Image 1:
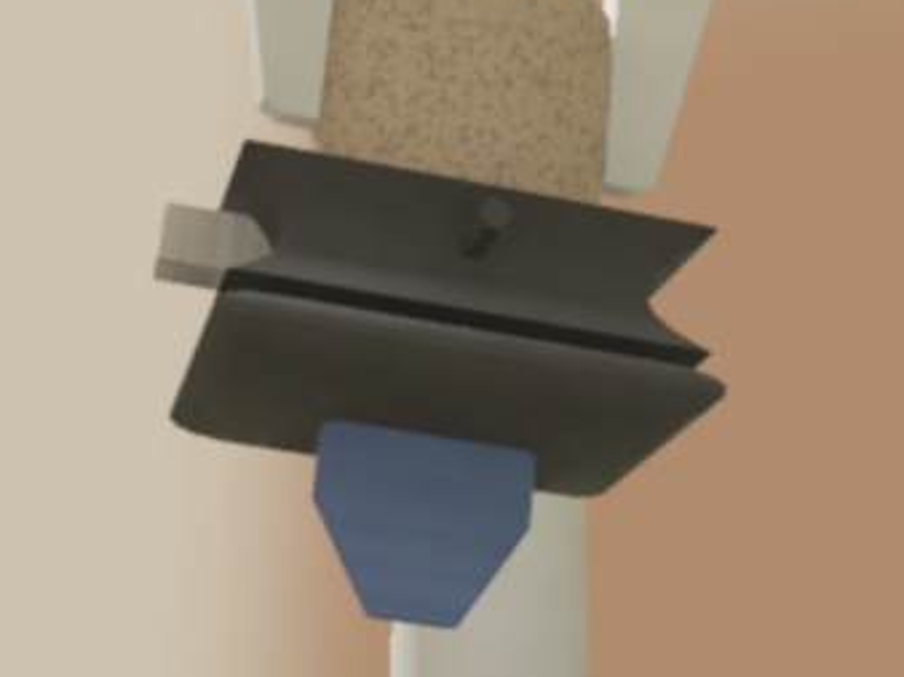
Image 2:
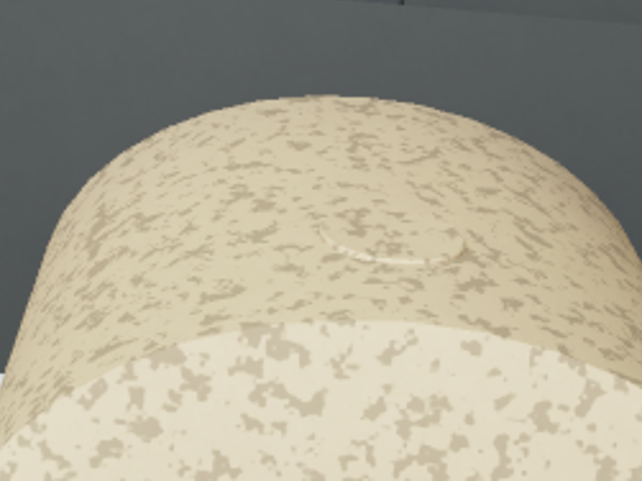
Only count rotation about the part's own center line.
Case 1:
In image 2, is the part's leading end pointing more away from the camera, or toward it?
away
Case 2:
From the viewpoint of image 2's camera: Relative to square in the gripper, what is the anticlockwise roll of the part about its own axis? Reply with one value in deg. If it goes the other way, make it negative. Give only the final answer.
-3.4
